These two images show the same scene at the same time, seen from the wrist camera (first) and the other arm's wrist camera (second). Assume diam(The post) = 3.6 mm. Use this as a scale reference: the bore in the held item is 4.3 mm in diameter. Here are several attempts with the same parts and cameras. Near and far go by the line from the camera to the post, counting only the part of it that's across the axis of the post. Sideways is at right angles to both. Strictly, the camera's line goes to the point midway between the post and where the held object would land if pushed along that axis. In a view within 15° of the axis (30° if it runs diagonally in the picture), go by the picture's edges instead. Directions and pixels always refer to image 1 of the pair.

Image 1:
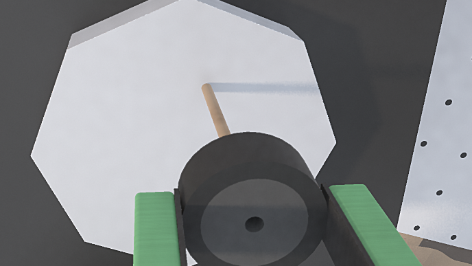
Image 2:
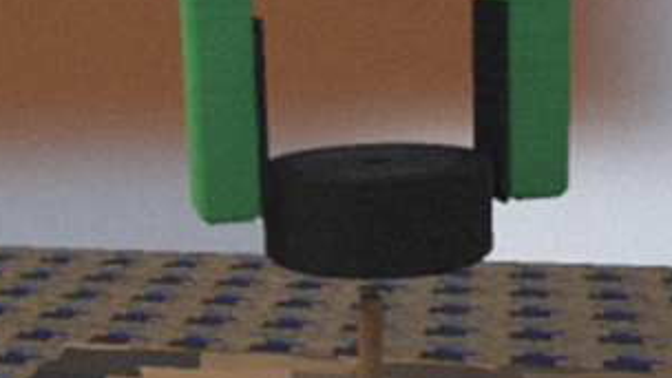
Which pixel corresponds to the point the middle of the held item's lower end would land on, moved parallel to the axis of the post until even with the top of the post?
(237, 173)
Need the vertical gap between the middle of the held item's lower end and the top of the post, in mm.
6.5 mm

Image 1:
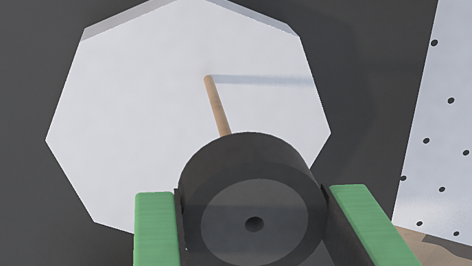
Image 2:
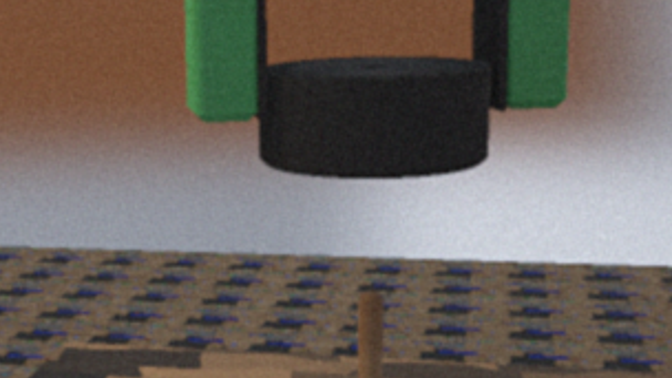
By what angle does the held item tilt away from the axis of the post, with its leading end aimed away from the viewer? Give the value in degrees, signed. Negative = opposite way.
0
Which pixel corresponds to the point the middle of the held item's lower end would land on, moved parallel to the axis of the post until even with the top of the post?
(229, 147)
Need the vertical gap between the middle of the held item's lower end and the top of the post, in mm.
19.8 mm

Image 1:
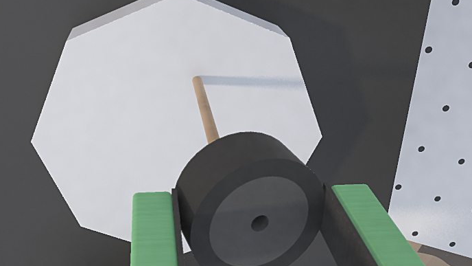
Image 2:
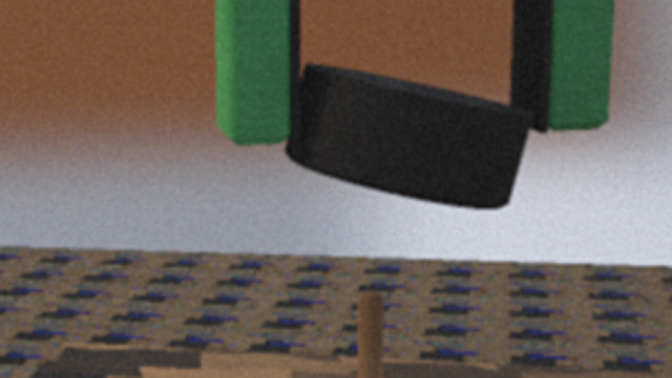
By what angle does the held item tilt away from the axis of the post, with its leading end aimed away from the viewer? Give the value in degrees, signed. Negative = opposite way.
-4
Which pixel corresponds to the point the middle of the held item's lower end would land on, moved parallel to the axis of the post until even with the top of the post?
(224, 154)
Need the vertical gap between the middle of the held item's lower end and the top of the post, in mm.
17.1 mm

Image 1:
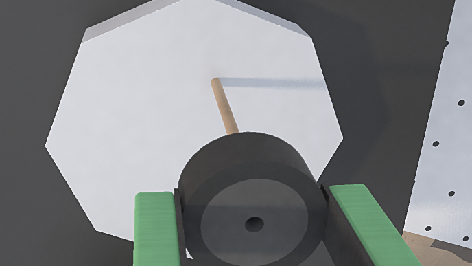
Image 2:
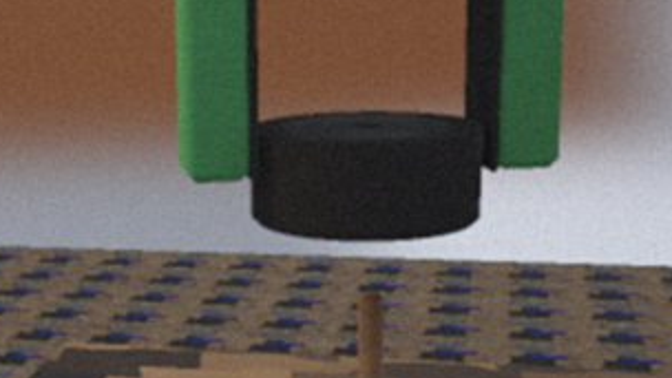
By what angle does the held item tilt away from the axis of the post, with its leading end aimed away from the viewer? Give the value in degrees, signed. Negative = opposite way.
0
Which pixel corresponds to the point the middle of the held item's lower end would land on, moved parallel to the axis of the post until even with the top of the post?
(234, 163)
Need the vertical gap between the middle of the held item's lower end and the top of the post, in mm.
11.6 mm

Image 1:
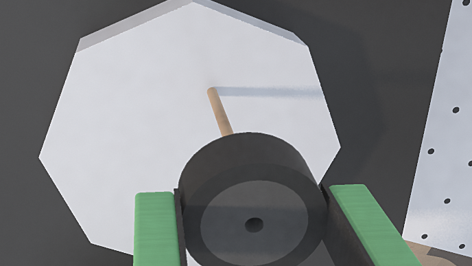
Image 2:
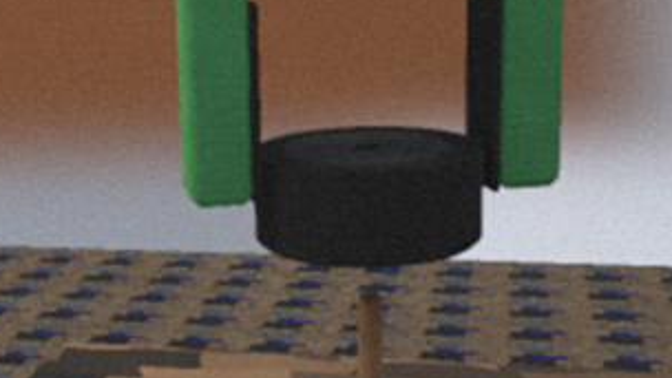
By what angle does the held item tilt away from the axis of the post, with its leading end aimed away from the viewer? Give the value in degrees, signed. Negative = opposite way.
-2
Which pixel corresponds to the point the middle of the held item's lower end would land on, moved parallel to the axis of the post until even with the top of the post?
(236, 169)
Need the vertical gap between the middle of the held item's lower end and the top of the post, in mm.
8.4 mm
